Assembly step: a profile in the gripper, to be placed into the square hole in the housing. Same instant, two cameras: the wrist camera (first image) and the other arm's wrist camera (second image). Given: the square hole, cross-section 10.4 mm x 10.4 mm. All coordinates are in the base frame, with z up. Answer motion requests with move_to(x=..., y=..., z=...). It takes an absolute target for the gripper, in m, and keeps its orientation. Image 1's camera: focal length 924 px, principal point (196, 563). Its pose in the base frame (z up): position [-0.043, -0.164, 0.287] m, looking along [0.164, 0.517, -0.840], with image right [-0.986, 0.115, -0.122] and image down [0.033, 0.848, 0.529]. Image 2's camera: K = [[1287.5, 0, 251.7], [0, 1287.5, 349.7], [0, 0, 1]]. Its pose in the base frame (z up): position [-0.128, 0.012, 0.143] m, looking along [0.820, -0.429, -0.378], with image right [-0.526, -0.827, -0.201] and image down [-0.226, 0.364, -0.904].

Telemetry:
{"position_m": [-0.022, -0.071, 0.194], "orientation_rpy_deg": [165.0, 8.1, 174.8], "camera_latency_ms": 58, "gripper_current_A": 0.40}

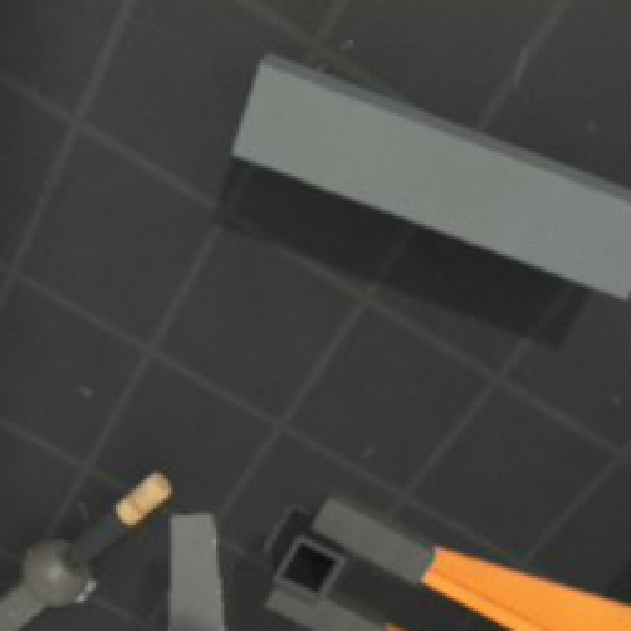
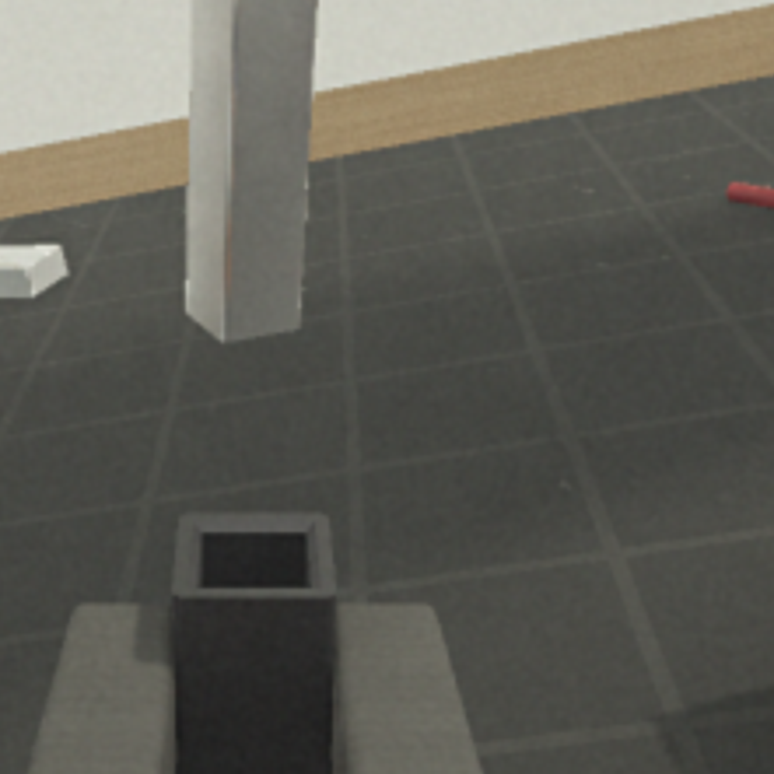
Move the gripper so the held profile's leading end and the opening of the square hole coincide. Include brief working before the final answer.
Now at [-0.022, -0.071, 0.194]
Move by [-0.027, 0.018, -0.011]
x: -0.022 - 0.027 = -0.049
y: -0.071 + 0.018 = -0.053
z: 0.194 - 0.011 = 0.183
Answer: move_to(x=-0.049, y=-0.053, z=0.183)
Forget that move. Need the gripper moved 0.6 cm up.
move_to(x=-0.022, y=-0.071, z=0.200)
